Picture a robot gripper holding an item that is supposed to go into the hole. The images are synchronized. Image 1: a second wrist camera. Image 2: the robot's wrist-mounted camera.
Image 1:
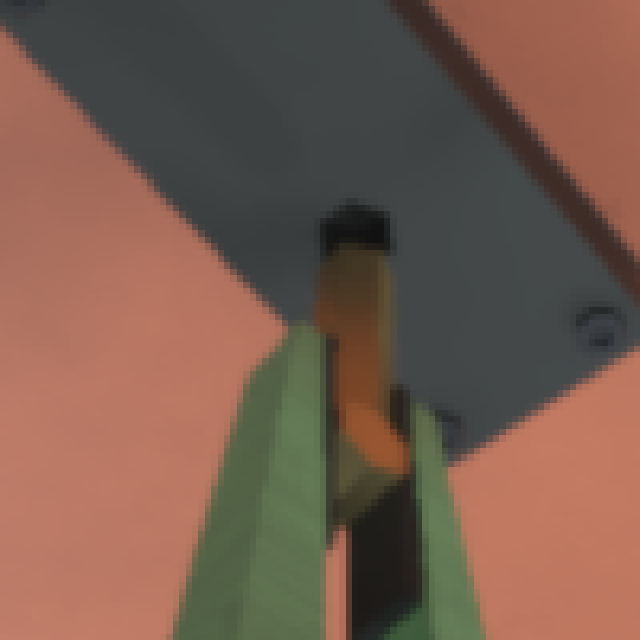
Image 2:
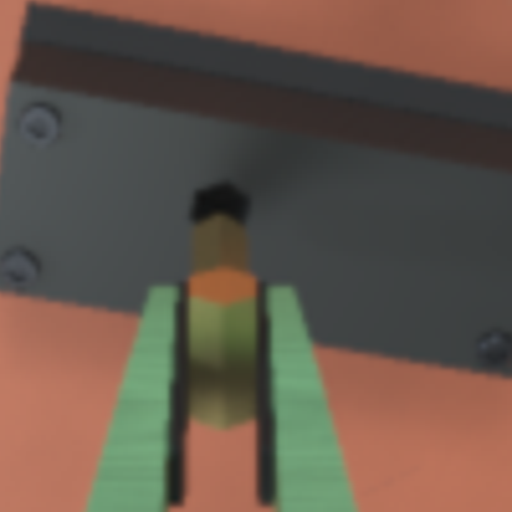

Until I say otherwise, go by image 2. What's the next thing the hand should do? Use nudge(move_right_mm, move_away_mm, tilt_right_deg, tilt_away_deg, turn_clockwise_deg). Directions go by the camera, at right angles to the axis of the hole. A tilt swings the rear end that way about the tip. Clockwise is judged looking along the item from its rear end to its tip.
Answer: nudge(0.1, 0.0, -1, 2, 11)
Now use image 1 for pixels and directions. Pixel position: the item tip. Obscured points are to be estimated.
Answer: (356, 274)
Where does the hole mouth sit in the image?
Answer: (356, 237)
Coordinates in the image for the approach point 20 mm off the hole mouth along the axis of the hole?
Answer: (355, 321)
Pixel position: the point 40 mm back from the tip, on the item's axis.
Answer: (343, 482)
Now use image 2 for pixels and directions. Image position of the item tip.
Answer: (219, 239)
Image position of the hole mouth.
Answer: (220, 210)
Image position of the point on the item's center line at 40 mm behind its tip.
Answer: (223, 391)
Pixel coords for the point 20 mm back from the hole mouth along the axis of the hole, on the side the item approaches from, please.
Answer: (220, 277)
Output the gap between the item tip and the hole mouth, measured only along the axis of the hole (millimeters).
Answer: 9 mm
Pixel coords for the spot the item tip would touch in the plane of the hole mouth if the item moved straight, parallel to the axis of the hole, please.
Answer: (219, 210)
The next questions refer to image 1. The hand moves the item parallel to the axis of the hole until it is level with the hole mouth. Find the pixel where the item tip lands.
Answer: (356, 238)
